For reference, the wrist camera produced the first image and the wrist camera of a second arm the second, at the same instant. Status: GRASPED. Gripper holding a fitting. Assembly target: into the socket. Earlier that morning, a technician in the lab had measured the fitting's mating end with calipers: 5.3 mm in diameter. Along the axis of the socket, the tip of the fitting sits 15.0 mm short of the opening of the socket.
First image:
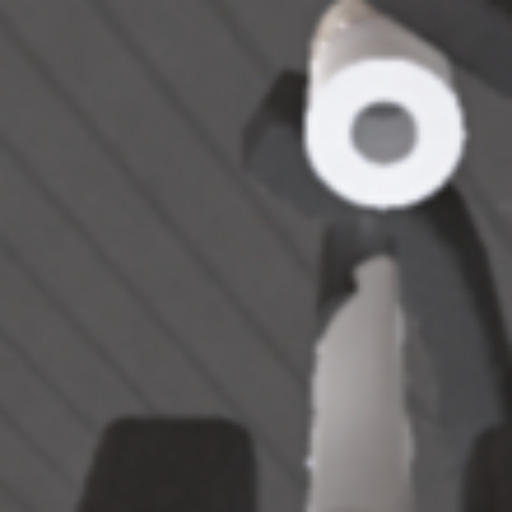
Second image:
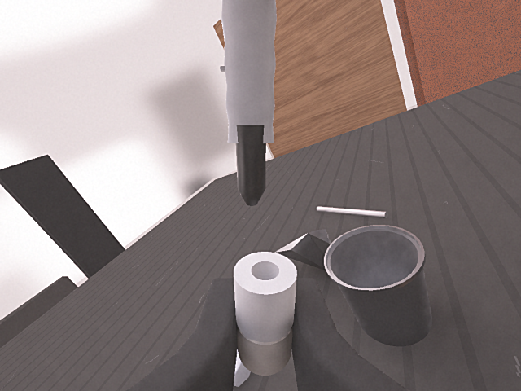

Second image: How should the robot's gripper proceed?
Shift the fitting 2.7 mm right and 1.2 mm toward the camera. Then slide it straight in.
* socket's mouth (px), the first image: (384, 133)
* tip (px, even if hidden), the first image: (356, 228)
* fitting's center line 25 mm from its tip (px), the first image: (358, 426)
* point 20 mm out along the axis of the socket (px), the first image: (391, 238)
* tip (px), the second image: (251, 203)
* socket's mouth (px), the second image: (265, 270)
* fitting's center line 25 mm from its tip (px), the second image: (249, 55)
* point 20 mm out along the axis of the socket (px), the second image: (266, 180)
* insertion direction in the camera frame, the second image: [0.00, 0.93, 0.36]
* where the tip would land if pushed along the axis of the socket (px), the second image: (252, 266)
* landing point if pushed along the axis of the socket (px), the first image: (356, 151)
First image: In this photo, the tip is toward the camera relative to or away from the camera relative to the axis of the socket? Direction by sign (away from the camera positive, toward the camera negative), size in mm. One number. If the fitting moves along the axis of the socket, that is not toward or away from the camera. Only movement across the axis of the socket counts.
1.5
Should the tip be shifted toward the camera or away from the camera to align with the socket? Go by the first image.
toward
